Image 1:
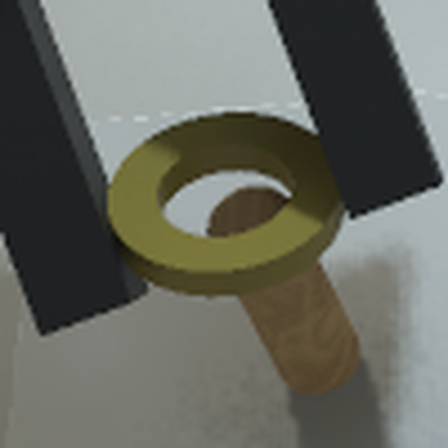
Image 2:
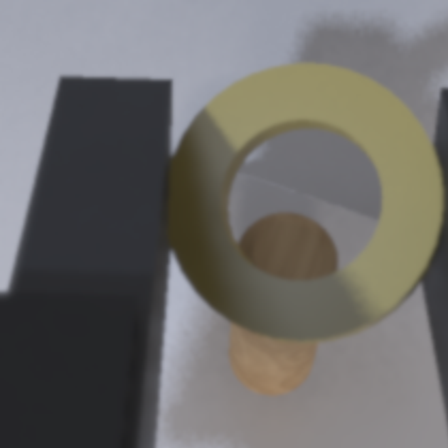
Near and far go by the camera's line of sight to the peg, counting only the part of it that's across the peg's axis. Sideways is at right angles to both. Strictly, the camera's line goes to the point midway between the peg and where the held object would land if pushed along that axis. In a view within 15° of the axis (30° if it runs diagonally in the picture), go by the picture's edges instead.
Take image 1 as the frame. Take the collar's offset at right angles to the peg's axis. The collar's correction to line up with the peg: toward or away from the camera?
Away

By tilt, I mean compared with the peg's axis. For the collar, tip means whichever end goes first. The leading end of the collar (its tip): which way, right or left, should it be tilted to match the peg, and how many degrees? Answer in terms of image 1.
Right, 14°

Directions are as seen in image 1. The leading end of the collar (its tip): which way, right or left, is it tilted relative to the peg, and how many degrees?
Left, 14°

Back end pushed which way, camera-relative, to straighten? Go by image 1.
Toward the camera.

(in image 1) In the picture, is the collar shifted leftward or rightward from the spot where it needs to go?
It's shifted leftward.
